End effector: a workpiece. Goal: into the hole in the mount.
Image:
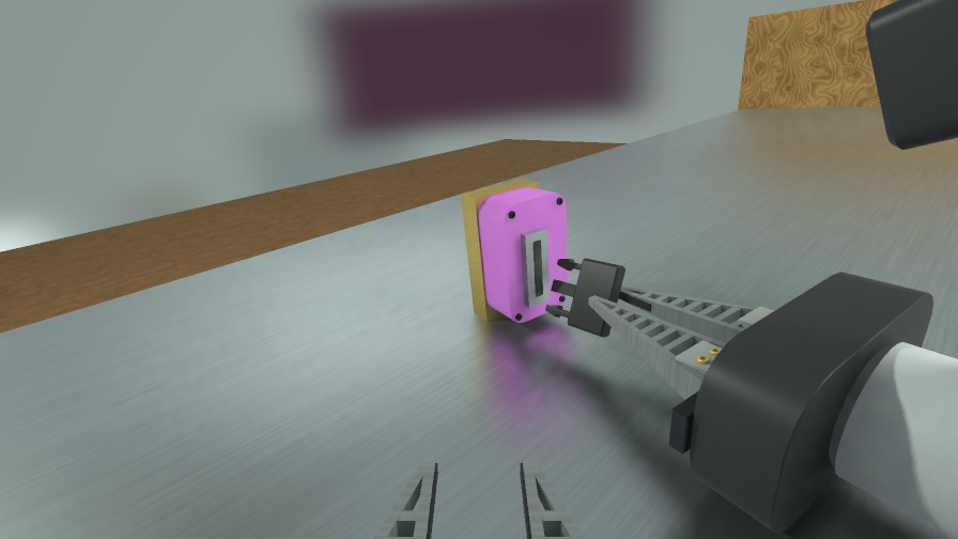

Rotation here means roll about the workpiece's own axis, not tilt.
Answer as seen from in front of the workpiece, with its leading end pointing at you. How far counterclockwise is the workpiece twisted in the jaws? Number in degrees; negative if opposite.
+27
